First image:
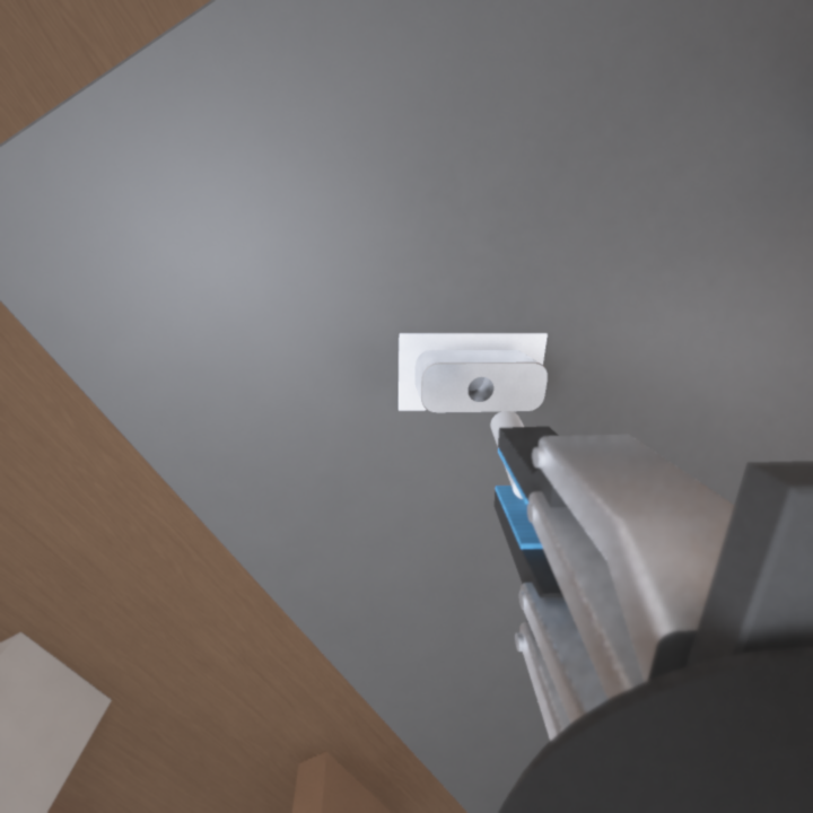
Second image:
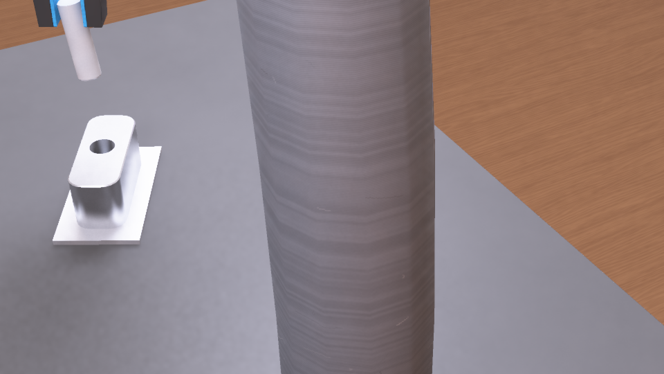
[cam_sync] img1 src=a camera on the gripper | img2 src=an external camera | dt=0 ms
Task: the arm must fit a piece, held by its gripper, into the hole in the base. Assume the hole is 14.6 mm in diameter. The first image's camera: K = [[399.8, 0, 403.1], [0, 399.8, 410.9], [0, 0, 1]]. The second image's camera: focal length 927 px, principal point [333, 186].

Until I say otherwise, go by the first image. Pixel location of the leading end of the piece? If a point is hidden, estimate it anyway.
[505, 422]
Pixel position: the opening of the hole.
[480, 389]
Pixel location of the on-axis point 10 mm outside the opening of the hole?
[485, 395]
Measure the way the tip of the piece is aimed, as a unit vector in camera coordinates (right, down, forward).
[0.01, -0.47, 0.88]
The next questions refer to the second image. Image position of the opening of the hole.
[102, 146]
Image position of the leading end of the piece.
[90, 76]
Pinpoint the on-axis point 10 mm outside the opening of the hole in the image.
[99, 132]
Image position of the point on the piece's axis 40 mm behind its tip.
[71, 8]
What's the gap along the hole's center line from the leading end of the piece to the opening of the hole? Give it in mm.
46.3 mm
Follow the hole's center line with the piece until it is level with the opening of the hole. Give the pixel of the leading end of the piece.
[102, 144]
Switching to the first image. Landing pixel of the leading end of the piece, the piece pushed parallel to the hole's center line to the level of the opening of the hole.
[478, 389]
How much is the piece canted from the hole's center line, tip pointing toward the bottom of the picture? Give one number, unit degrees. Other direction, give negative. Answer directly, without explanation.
-6
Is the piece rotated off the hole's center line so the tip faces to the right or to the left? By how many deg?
right, 6°
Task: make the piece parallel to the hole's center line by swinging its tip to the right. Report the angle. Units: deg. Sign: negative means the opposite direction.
-6
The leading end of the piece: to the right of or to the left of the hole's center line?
left
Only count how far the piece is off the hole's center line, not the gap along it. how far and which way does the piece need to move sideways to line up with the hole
1.6 mm right
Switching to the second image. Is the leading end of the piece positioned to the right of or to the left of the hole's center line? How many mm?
right, 0.3 mm
